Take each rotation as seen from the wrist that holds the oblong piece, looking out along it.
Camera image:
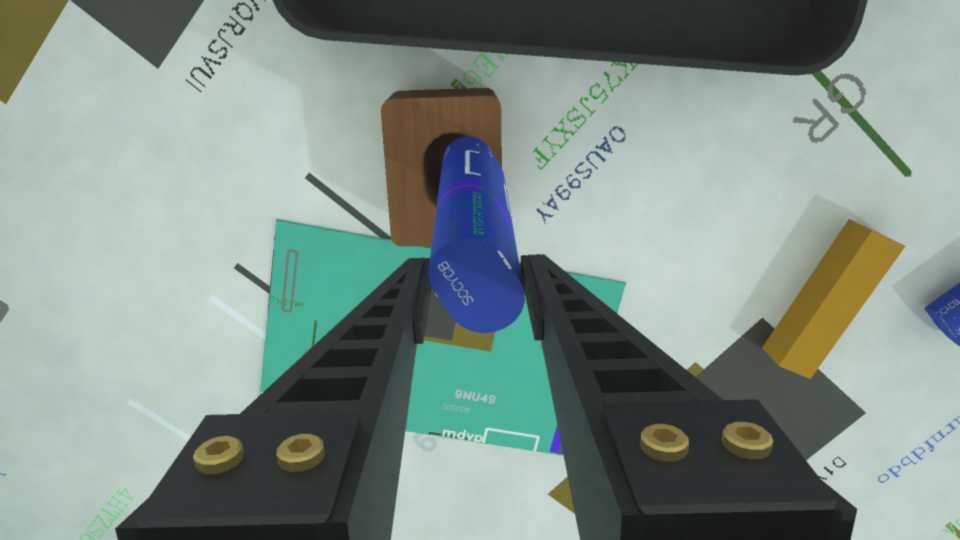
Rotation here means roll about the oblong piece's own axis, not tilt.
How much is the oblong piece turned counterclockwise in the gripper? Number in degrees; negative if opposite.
29.9
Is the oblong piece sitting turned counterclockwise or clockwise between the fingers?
Counterclockwise
